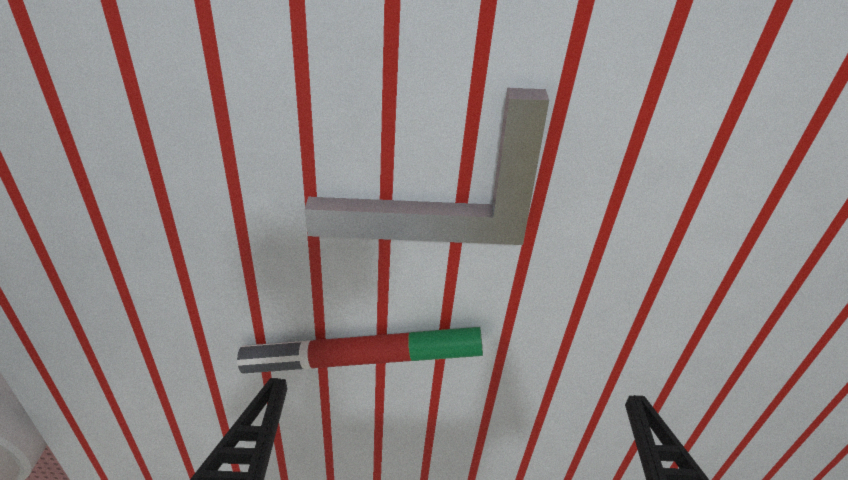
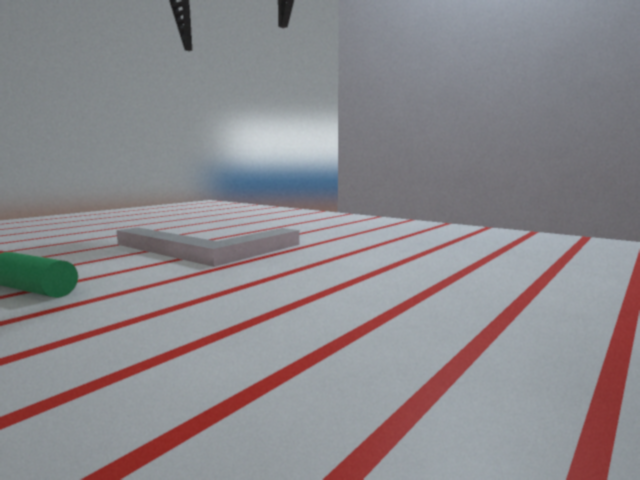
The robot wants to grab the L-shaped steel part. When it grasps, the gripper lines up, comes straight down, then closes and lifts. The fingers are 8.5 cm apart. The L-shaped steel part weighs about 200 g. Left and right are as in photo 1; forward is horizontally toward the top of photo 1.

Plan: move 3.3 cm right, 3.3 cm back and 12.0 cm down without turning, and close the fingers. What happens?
The fingers miss it, and close on air.

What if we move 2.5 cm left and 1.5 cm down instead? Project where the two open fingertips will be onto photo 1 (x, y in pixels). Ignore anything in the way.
(205, 336) and (519, 351)

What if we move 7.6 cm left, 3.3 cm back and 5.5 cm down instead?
(126, 310) and (360, 321)

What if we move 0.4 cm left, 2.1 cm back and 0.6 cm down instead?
(288, 412) and (590, 427)

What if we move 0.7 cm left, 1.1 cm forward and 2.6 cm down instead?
(275, 280) and (585, 294)

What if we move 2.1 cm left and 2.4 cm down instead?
(231, 311) and (530, 325)

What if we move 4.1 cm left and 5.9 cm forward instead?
(17, 183) and (473, 204)
